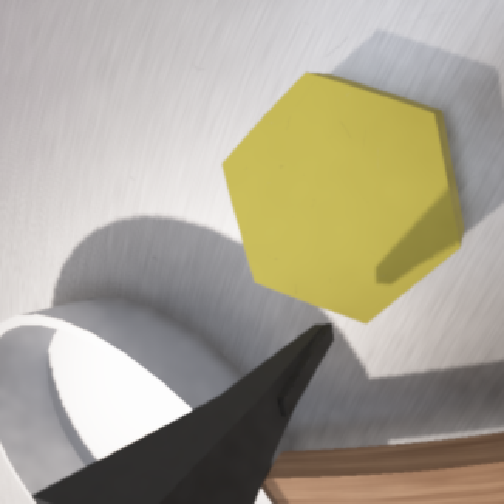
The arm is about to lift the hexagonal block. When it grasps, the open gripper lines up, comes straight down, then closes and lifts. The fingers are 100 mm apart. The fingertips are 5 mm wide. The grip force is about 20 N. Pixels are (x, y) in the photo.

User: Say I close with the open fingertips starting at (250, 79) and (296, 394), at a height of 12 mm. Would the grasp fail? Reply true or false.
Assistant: true
